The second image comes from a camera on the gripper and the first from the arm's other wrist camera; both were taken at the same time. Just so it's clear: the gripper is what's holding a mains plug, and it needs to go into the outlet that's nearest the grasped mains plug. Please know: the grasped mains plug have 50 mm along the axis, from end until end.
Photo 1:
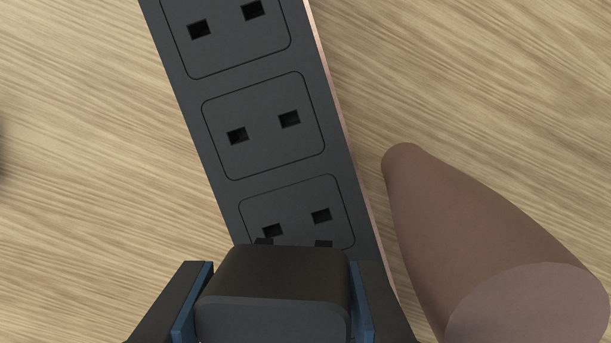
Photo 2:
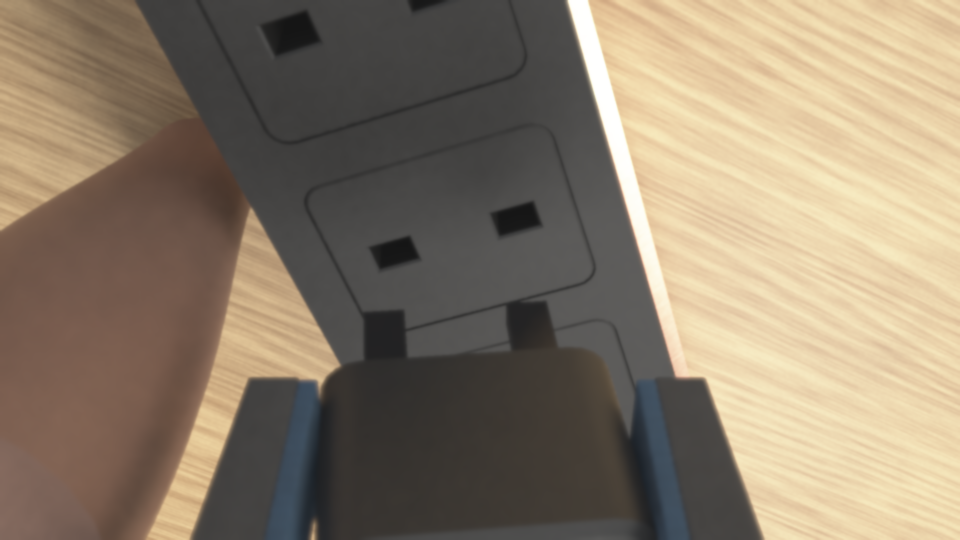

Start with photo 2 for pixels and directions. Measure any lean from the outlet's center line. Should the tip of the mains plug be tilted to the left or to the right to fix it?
The tip should be tilted to the right.

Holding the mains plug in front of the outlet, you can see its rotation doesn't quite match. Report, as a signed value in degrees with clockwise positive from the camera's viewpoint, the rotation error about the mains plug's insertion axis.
+18.1 degrees

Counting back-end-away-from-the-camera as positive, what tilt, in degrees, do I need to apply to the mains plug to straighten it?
1.7 degrees

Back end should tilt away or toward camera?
away
